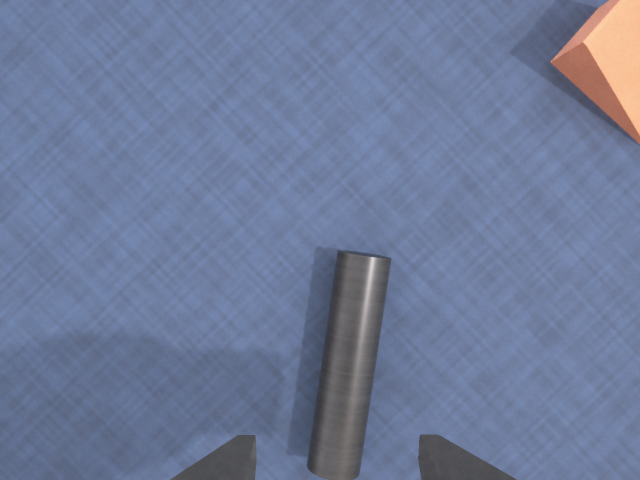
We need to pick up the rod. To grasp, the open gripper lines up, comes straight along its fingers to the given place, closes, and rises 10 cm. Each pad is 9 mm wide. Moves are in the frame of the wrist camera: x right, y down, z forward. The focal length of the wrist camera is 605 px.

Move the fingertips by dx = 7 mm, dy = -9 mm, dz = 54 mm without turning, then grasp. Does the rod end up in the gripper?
No

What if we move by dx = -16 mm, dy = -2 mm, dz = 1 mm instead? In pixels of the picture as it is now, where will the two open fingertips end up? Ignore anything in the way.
(204, 439) and (365, 438)

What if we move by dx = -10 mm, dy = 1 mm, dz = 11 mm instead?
(227, 439) and (380, 438)
